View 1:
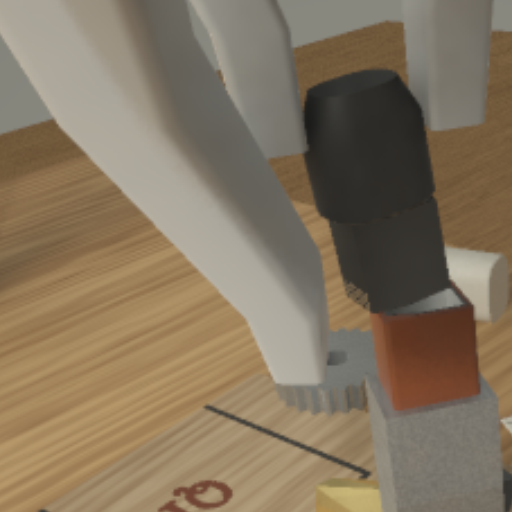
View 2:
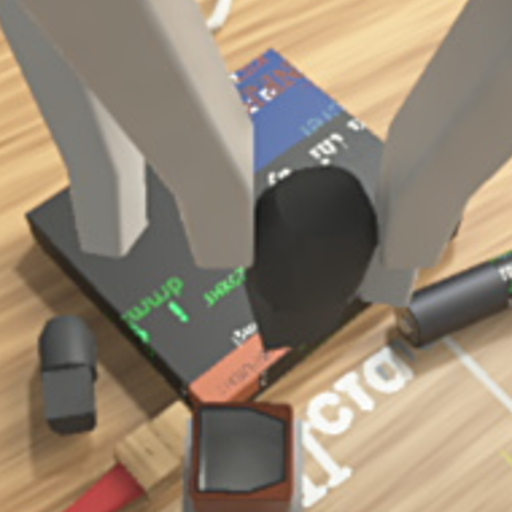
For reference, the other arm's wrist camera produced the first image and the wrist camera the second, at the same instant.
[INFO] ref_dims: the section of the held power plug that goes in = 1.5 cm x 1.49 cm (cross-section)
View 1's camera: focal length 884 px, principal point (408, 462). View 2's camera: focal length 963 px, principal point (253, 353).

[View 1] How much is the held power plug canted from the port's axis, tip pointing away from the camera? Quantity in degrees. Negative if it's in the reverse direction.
5
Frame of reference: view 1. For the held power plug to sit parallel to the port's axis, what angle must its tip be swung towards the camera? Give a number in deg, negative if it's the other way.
5
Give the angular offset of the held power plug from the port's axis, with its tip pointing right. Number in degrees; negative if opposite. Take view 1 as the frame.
5
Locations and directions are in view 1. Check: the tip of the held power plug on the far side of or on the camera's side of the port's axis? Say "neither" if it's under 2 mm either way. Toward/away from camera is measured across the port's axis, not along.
Camera's side
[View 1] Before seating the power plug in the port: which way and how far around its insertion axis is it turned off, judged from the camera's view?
counterclockwise 16°
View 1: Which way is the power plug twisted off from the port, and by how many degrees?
Counterclockwise, 16°
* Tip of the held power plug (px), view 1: (395, 290)
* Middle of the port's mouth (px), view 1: (418, 299)
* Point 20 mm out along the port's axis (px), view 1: (409, 204)
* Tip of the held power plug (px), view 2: (291, 310)
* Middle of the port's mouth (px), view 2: (241, 449)
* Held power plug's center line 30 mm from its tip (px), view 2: (316, 222)
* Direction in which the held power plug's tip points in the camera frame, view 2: [-0.10, 0.42, 0.90]
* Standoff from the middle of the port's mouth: 11.4 mm
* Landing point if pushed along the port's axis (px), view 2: (289, 333)
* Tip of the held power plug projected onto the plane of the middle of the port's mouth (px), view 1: (402, 348)
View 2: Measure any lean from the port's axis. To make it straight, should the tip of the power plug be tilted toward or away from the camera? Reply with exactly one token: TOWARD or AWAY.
AWAY
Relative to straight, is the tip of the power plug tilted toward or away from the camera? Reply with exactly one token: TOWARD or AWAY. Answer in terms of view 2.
TOWARD
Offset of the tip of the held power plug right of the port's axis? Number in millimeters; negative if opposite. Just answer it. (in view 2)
8.5
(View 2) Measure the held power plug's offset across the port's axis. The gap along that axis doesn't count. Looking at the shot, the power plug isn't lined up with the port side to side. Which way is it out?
Right
